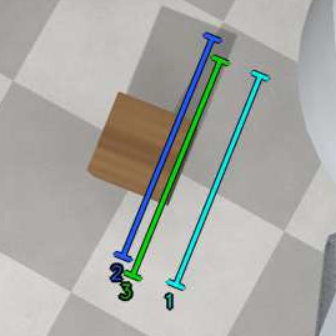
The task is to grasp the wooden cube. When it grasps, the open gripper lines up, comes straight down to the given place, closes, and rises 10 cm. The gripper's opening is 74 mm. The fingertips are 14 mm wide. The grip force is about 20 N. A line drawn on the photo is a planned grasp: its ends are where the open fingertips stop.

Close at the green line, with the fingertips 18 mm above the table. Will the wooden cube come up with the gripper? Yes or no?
Yes
